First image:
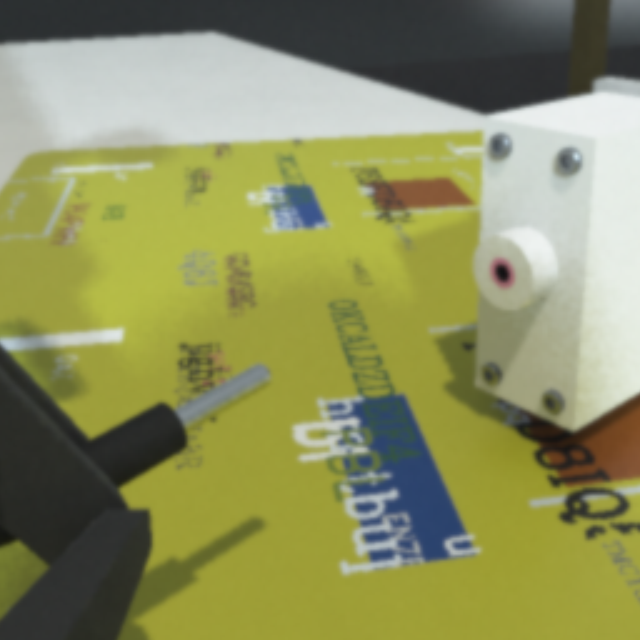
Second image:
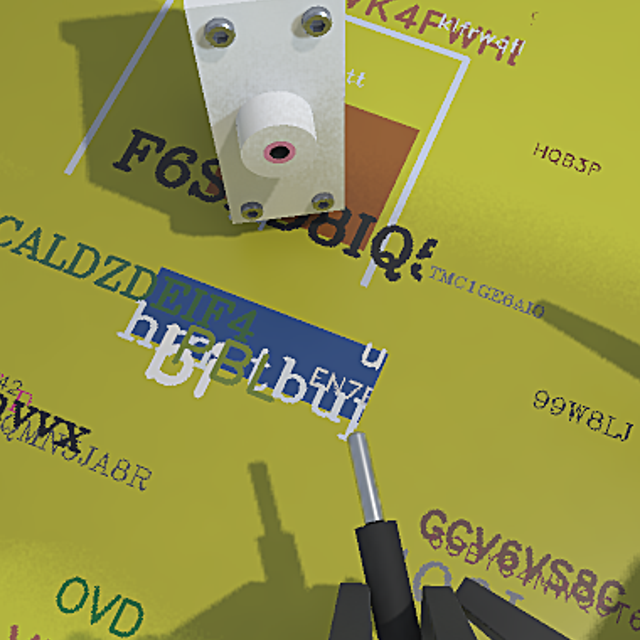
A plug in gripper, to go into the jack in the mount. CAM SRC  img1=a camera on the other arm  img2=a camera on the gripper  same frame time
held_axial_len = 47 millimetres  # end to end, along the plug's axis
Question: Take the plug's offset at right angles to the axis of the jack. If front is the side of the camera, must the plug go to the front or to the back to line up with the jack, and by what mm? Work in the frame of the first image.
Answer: To the back, 6.1 mm.
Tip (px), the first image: [265, 373]
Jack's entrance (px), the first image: [502, 273]
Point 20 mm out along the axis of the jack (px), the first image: [437, 298]
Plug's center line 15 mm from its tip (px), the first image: [188, 416]
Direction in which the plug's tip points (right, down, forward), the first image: [0.69, -0.35, 0.64]
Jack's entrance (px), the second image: [279, 152]
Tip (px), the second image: [355, 433]
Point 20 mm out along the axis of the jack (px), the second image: [292, 233]
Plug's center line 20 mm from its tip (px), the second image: [377, 535]
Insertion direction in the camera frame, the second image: [-0.16, -0.95, 0.26]
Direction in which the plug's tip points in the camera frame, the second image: [-0.21, -0.97, 0.14]
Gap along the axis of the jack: 65.9 mm
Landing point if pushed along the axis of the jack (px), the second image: [306, 142]
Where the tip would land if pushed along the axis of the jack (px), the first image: [524, 271]
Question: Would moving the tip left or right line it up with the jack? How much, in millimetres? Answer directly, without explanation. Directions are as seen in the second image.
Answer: 6.0 mm left
